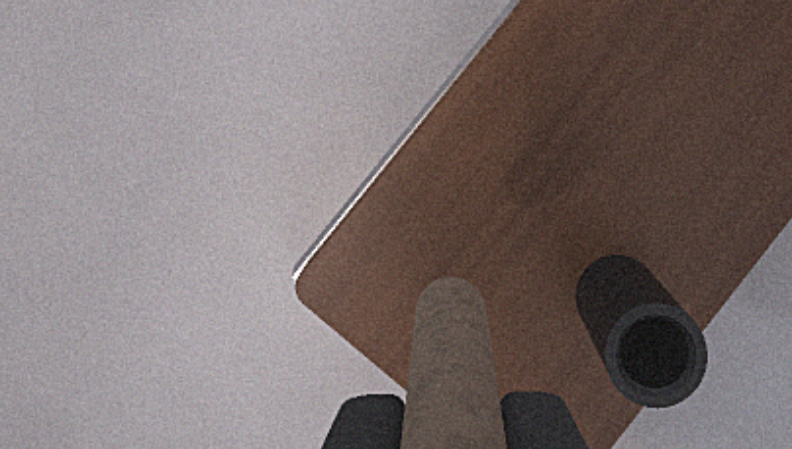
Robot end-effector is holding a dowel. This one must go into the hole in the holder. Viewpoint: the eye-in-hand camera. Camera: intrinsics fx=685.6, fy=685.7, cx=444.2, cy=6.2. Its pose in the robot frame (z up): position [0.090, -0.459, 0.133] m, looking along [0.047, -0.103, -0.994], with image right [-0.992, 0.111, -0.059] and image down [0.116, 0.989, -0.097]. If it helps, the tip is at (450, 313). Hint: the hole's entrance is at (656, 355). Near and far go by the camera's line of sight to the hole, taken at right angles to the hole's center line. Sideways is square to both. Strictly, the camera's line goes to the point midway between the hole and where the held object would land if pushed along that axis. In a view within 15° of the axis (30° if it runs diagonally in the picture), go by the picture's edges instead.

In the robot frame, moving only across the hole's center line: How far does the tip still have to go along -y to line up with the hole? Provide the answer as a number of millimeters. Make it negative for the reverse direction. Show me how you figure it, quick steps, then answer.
Move right ≈ 23.7 mm, along [-0.97, -0.25, -0.04]
Move farther from the camera ≈ 19.2 mm, along [-0.25, 0.97, -0.06]
y: 23.7 × -0.25 + 19.2 × 0.97 = 12.7 mm
Answer: -12.7
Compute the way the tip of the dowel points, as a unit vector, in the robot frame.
[0.05, -0.05, -1.00]
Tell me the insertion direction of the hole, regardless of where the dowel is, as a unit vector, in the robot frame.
[0.05, -0.05, -1.00]
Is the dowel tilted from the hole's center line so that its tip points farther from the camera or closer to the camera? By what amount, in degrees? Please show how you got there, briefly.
If it were straight, the dowel would be seen about 21° from end-on
It's seen about 21° from end-on
Its tail end leans 21 - 21 = 0°
Answer: 0°
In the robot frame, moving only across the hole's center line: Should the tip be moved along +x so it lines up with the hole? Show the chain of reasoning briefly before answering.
Move right ≈ 23.7 mm, along [-0.97, -0.25, -0.04]
Move farther from the camera ≈ 19.2 mm, along [-0.25, 0.97, -0.06]
x: 23.7 × -0.97 + 19.2 × -0.25 = -27.8 mm
Answer: no
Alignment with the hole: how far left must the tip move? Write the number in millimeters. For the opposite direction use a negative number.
-23.7
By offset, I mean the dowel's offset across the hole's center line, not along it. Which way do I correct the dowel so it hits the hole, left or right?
right
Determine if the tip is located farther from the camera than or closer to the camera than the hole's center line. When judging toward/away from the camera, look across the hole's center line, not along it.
closer
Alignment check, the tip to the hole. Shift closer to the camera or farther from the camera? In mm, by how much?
farther, 19.2 mm
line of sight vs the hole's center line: 28°
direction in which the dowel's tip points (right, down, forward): [0.00, 0.05, 1.00]
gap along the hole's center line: 9.1 mm
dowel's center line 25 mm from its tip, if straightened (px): (452, 420)
